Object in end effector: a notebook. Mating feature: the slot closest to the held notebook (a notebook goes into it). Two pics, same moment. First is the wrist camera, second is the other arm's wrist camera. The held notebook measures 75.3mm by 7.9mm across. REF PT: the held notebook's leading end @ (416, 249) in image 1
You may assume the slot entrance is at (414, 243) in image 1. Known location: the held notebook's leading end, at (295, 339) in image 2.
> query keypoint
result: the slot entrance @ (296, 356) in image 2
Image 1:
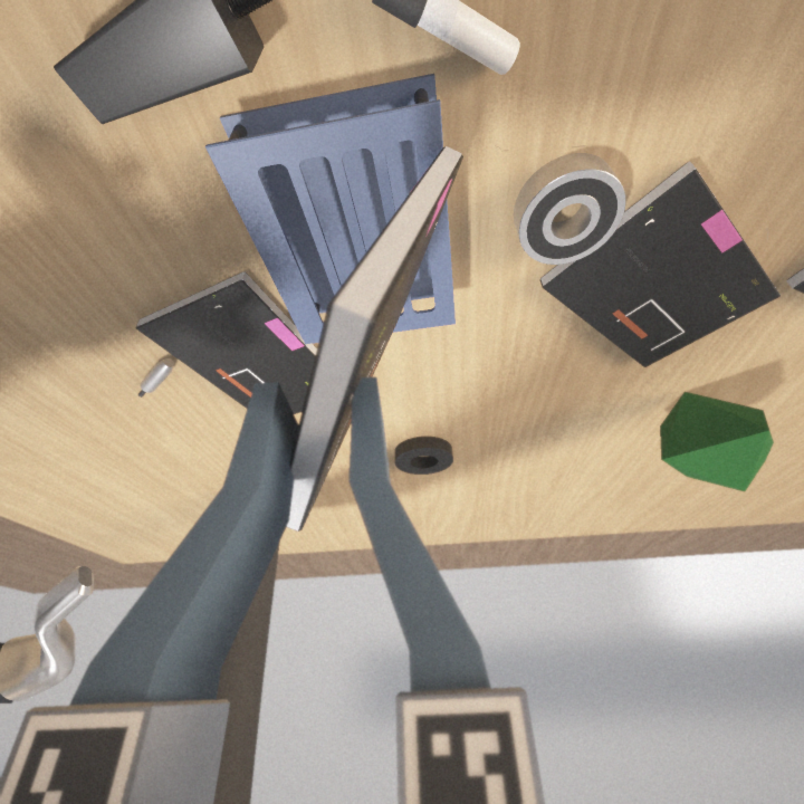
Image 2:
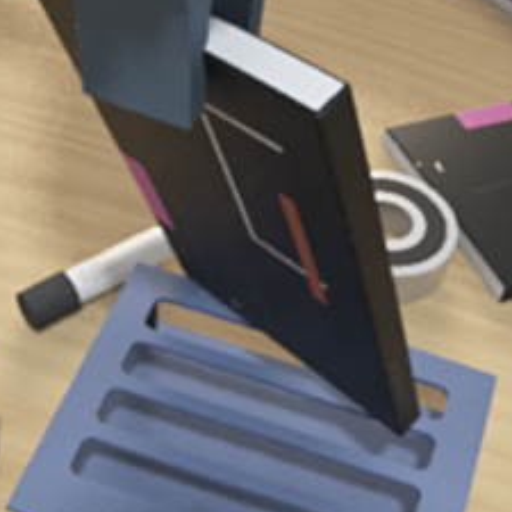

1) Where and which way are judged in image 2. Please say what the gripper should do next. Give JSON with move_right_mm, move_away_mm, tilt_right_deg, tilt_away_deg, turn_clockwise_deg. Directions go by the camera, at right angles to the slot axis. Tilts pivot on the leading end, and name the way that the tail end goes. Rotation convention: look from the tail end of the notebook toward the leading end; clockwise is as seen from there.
{"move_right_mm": 0.8, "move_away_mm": -0.8, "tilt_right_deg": 16, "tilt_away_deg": 11, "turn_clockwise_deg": -27}
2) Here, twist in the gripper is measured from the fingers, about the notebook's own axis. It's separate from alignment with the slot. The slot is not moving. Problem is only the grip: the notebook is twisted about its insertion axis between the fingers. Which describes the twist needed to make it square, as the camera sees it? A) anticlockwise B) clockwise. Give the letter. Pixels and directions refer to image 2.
A
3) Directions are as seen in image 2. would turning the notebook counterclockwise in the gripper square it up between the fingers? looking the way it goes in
yes
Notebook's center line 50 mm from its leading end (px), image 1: (383, 310)
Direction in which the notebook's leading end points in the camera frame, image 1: [0.23, -0.66, 0.72]
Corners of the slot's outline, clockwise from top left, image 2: (157, 294), (450, 388), (441, 423), (141, 325)
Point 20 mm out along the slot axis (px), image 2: (306, 305)
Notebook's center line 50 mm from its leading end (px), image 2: (248, 221)
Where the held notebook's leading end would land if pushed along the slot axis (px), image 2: (293, 353)
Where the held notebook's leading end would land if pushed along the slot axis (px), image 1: (415, 240)
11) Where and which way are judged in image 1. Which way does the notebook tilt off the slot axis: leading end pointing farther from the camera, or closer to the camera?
Farther
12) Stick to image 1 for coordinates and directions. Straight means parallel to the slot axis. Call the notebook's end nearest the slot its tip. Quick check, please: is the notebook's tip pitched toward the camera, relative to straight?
No
